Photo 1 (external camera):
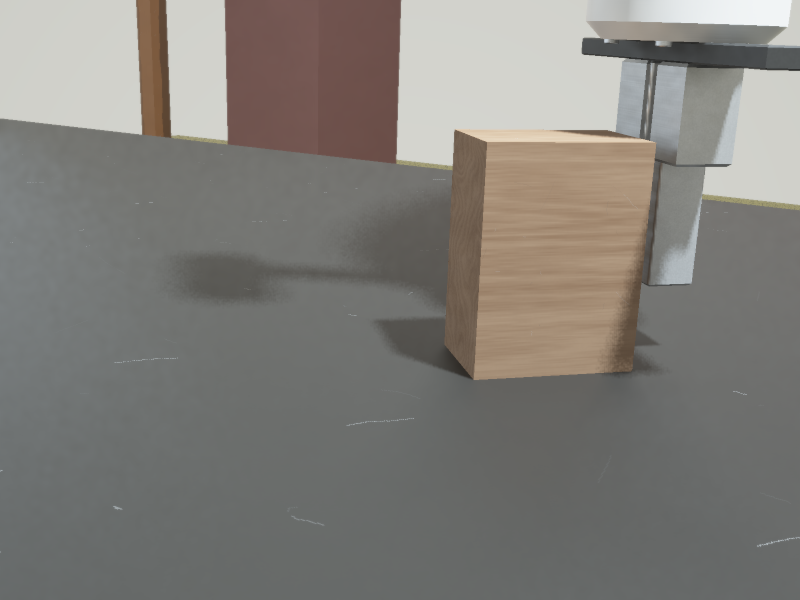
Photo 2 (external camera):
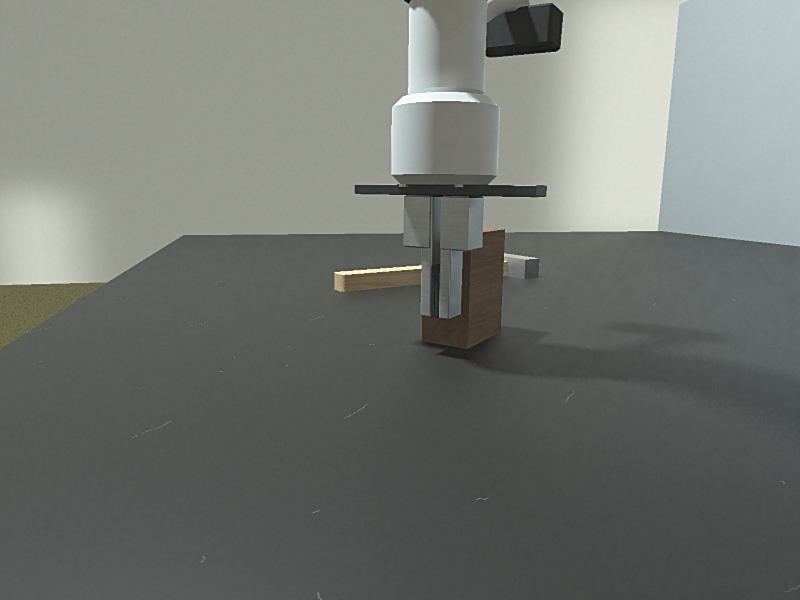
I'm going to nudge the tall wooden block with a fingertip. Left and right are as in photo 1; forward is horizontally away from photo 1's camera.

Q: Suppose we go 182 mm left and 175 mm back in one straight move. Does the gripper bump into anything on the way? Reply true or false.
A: true
